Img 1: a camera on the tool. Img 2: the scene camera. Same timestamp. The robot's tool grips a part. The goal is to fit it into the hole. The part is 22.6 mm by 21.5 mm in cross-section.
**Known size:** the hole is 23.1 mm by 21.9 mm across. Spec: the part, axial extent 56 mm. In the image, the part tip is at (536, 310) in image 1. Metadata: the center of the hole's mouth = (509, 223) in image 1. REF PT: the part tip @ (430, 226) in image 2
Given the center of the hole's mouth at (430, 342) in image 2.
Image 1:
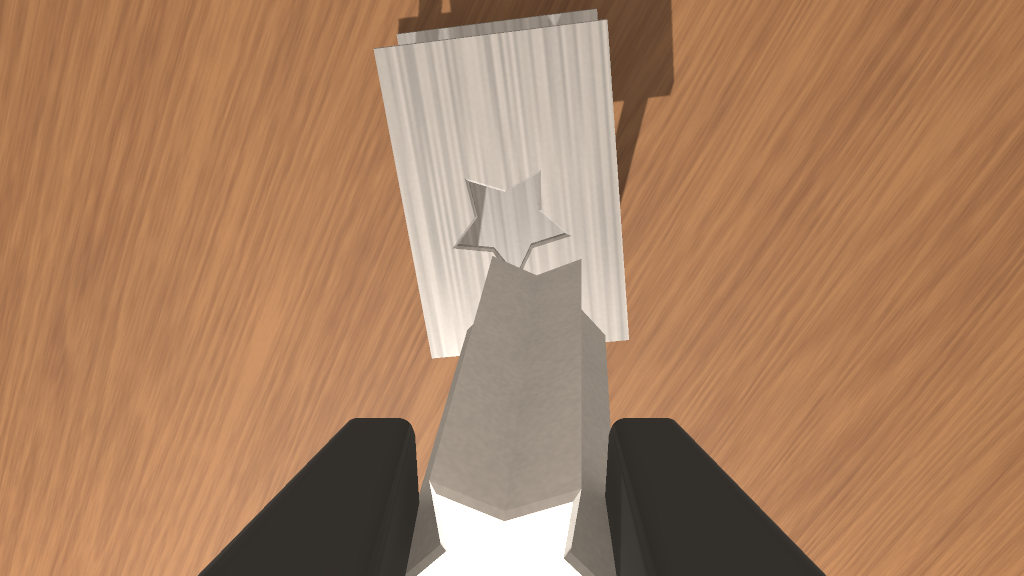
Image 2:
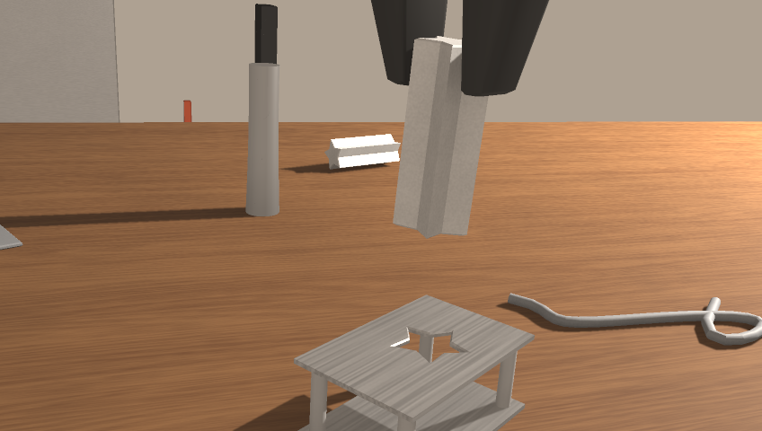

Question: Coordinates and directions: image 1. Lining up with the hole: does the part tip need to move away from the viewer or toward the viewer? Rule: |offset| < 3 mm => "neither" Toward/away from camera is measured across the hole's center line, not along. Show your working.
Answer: Image 1: tip at (536, 310), hole at (509, 223)
Image 2: tip at (430, 226), hole at (430, 342)
Let g be the gap along the axis, d the offset away from image 1's camera, and s the offset to the right in image 1
s ≈ 5.6 mm
In image 1 it looks 13.6 mm out along the axis: 0.33 g + 0.94 d - 0.05 s = 13.6
In image 2 it looks 35.0 mm out along the axis: 0.89 g + 0.34 d + 0.31 s = 35.0
Solving: g = 36.6 mm, d = 1.9 mm
=> neither
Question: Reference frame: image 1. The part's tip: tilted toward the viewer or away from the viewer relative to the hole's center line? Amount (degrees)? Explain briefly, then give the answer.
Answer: Tip at (536, 310)
50 mm back along its center line: (510, 525)
If it were straight, that would be at (536, 523)
The difference has a component of 3.8 px away from the viewer
At about 7.62 px/mm, that's 3.8 / 7.62 = 0.5 mm
Its back end leans asin(0.5 / 50) = 1° that way, so its tip points toward the viewer
=> 1° toward
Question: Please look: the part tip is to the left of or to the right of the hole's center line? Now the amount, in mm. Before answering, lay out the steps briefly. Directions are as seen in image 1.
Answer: Tip at (536, 310), hole at (509, 223)
Gap along the axis ≈ 36.7 mm
Pushed straight in, it lands at (536, 233)
Its miss has a component of 27.4 px to the right
Scale that way ≈ 4.85 px/mm
Offset = 27.4 / 4.85 = 5.6 mm
=> 5.6 mm right
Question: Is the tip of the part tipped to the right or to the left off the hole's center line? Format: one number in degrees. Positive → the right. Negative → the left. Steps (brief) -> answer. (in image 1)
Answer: Tip at (536, 310)
50 mm back along its center line: (510, 525)
If it were straight, that would be at (536, 523)
The difference has a component of 26.5 px to the left
At about 9.71 px/mm, that's 26.5 / 9.71 = 2.7 mm
Its back end leans asin(2.7 / 50) = 3° that way, so its tip points to the right
=> 3
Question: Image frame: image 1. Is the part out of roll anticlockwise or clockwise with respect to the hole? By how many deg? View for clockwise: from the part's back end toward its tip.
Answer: 7° clockwise
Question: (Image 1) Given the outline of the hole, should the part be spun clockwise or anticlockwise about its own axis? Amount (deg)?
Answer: 7° anticlockwise
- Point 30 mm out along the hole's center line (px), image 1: (503, 282)
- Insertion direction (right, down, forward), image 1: [0.03, -0.41, 0.91]
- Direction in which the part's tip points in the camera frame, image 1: [0.08, -0.42, 0.91]
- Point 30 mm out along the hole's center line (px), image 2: (438, 254)
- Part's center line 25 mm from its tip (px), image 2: (441, 148)
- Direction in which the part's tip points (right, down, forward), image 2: [-0.10, 0.94, 0.34]
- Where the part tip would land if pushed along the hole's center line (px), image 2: (421, 334)
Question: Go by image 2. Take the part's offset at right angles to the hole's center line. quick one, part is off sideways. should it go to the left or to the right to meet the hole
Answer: to the right
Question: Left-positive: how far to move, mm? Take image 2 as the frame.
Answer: -3.0 mm
